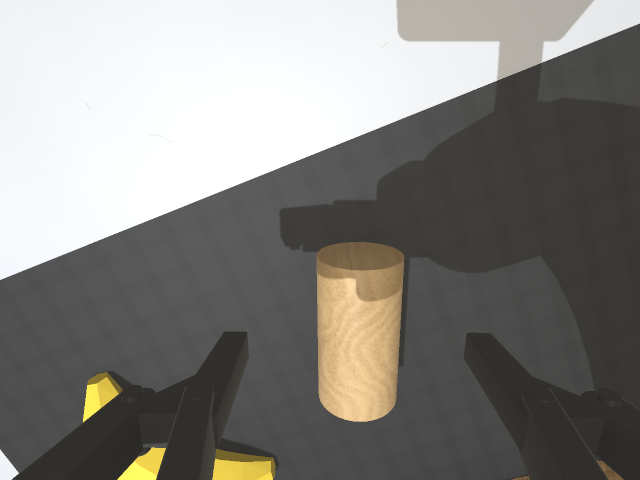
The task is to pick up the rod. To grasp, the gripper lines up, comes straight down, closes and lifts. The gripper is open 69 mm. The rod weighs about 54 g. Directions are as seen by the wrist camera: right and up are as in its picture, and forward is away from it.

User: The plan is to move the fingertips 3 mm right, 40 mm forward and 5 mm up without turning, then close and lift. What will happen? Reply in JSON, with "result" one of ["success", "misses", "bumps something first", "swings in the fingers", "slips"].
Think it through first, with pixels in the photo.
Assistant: Open fingertips: [272, 306] and [433, 307]
Their height above the table: 35 mm
Way in: clear.
The fingers overlap it by 4 mm from their tips.
They meet a corner or a slope.
That's too steep for friction to hold.
Answer: {"result": "slips"}

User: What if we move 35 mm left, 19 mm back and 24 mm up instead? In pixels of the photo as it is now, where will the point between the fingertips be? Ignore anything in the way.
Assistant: [232, 277]

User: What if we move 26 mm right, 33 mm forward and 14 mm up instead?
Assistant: [412, 289]
